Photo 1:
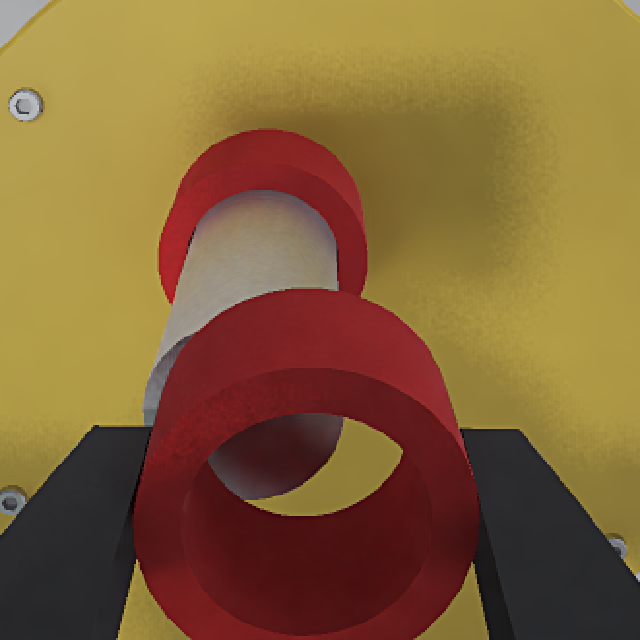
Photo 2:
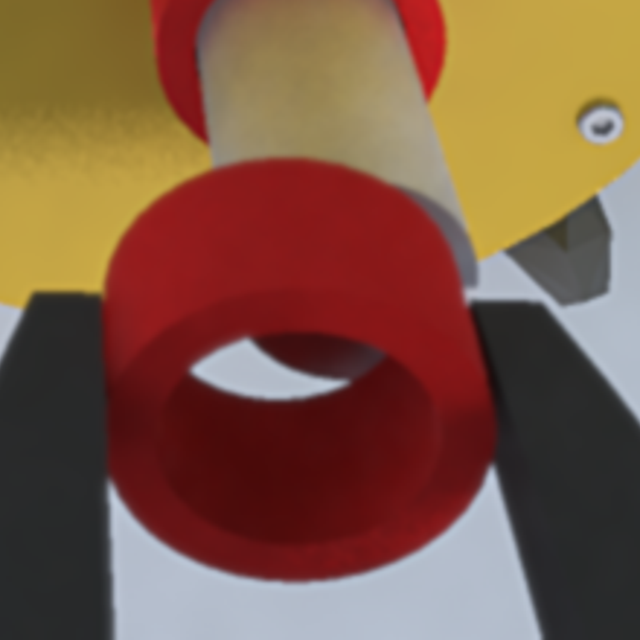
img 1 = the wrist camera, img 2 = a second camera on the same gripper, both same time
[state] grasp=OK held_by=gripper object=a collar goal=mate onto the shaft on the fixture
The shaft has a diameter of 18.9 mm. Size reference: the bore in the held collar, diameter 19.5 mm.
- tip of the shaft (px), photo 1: (243, 413)
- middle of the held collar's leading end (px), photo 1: (304, 422)
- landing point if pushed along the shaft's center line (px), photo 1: (305, 411)
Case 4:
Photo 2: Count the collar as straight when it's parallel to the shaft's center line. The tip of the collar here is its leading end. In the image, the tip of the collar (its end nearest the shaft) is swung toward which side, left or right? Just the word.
right
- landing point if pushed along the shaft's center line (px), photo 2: (277, 284)
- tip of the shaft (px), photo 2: (353, 283)
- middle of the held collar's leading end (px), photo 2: (280, 299)
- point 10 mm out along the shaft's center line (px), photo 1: (234, 483)
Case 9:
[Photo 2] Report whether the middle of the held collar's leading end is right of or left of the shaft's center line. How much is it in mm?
5.7 mm left
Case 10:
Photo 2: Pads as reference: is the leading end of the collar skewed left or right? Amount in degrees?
1.5 degrees right
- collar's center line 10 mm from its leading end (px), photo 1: (306, 491)
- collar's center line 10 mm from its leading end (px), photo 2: (292, 396)
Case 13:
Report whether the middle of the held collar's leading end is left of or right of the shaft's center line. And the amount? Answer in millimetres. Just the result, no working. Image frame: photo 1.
5.7 mm right
